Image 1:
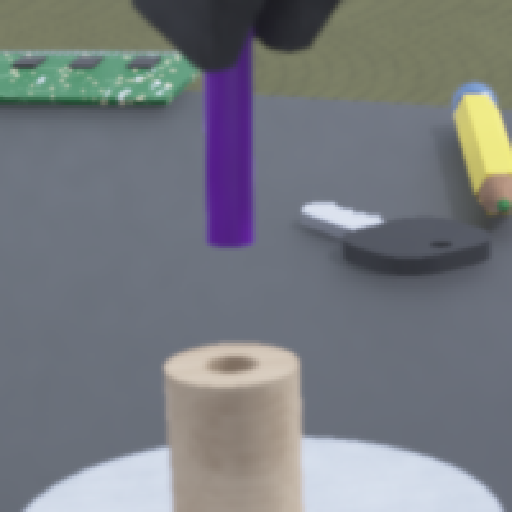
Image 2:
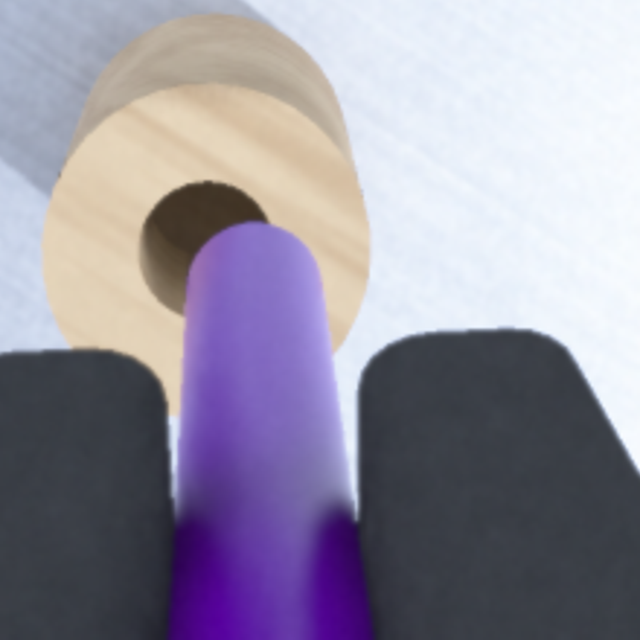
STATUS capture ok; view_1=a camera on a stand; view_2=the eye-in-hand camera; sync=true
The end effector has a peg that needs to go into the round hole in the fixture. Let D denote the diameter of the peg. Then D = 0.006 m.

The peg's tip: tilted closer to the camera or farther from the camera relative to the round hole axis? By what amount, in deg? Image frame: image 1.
1.3 degrees farther
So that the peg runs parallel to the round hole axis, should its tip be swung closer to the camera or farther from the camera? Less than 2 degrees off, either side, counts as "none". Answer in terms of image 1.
none
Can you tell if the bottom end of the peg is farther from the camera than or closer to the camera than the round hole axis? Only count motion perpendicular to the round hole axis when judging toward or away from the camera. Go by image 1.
Farther
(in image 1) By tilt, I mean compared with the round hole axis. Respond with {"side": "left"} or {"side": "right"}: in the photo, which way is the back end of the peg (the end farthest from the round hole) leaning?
{"side": "right"}
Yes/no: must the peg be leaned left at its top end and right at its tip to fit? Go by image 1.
yes
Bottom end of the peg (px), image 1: (230, 241)
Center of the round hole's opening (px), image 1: (231, 364)
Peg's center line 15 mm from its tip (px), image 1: (228, 122)
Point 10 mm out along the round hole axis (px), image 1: (228, 287)
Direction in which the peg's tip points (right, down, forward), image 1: [0.01, 0.94, 0.34]
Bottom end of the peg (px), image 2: (254, 291)
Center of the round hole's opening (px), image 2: (206, 250)
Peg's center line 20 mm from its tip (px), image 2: (262, 459)
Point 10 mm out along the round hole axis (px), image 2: (203, 303)
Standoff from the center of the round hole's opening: 15 mm
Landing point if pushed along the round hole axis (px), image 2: (252, 214)
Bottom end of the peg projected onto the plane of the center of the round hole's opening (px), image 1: (235, 357)
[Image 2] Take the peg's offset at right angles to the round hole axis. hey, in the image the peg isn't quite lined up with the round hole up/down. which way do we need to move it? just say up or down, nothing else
down
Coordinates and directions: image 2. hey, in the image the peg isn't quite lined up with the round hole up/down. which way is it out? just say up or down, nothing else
up
